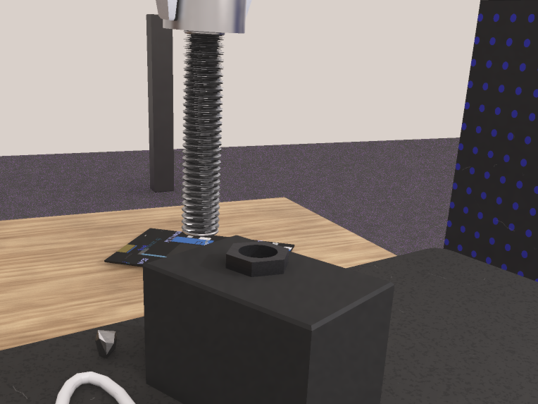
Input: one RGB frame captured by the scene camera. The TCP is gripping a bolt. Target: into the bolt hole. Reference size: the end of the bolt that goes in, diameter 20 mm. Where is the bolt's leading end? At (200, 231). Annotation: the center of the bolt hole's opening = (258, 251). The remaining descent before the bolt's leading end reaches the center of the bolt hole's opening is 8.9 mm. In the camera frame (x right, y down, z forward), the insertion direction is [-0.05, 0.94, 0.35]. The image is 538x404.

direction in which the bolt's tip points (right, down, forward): [-0.06, 0.93, 0.36]
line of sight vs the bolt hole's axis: 71°
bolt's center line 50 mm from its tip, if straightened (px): (200, 135)
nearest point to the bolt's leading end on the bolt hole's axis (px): (258, 235)
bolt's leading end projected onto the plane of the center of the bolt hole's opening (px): (200, 247)

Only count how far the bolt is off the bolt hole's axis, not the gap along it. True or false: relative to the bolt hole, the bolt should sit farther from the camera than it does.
False

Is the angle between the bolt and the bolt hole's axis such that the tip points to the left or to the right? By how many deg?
left, 1°
